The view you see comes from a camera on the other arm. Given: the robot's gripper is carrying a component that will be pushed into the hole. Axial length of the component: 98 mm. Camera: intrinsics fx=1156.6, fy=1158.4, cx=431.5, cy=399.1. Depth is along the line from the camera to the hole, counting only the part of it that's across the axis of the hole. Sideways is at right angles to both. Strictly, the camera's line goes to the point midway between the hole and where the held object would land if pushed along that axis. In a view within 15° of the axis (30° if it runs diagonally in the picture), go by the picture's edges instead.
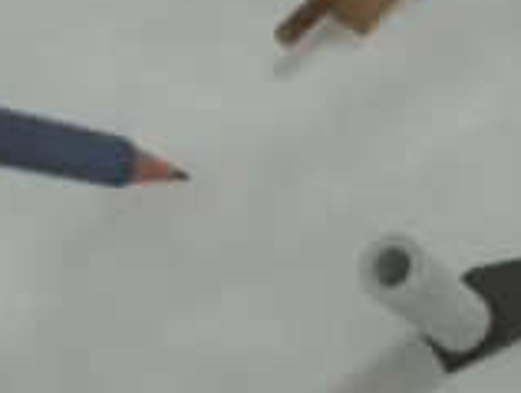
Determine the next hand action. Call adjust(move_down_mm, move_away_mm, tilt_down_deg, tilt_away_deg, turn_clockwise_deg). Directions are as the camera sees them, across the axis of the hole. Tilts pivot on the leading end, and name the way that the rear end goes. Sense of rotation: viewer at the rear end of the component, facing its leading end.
adjust(-8.3, -3.6, -17, -5, 0)
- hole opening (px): [391, 267]
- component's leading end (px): [187, 177]
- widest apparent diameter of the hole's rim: 43 px
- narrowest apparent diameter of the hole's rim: 37 px
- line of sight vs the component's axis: 47.9 degrees
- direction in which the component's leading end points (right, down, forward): [0.57, 0.00, 0.82]
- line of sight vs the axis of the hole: 29.7 degrees
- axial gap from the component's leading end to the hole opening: 60.7 mm
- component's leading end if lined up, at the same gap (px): [234, 144]
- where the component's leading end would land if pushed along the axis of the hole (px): [354, 291]
